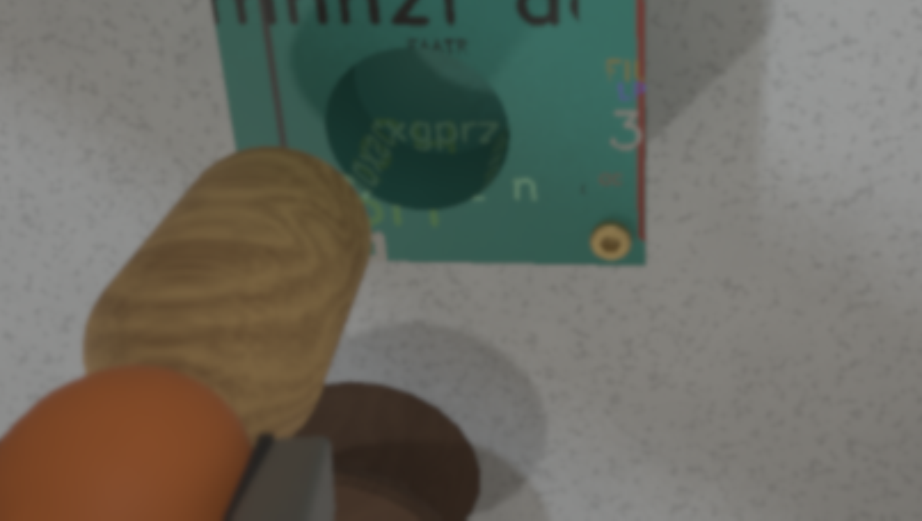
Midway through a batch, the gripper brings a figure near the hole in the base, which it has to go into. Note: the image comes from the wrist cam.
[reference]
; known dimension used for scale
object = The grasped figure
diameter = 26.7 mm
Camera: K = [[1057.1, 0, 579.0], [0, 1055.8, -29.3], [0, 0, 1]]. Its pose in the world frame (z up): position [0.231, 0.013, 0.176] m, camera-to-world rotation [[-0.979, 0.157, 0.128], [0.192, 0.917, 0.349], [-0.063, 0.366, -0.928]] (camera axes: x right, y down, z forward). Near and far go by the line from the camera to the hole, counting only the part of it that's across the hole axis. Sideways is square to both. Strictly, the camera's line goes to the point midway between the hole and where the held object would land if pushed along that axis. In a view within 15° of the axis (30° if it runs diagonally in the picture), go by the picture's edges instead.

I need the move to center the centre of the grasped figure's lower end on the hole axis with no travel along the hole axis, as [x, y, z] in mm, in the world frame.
[-16.9, -2.7, 0.0]
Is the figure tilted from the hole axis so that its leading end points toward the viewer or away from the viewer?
Away
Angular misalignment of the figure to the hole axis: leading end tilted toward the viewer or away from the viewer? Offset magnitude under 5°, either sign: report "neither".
Away
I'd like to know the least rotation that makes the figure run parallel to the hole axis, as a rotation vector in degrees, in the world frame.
[-8, 6, 0]
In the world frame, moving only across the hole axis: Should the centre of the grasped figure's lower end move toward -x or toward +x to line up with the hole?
-x
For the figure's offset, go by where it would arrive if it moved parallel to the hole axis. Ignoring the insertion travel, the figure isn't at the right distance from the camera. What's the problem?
It's too far from the camera.
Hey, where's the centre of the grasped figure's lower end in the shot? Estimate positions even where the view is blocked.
[275, 235]
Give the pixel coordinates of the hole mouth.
[417, 131]
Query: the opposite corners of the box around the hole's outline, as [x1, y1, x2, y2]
[325, 48, 509, 210]
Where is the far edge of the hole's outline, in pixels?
[382, 201]
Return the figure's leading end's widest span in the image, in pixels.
187 px
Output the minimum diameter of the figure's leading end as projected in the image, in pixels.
168 px
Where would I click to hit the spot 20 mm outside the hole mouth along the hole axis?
[386, 206]
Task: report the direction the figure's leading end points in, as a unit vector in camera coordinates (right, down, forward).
[-0.02, -0.21, 0.98]
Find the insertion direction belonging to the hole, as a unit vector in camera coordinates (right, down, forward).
[0.06, -0.37, 0.93]
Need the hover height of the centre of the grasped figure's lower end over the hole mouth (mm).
19.2 mm
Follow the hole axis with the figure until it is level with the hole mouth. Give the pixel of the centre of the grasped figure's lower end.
[316, 161]
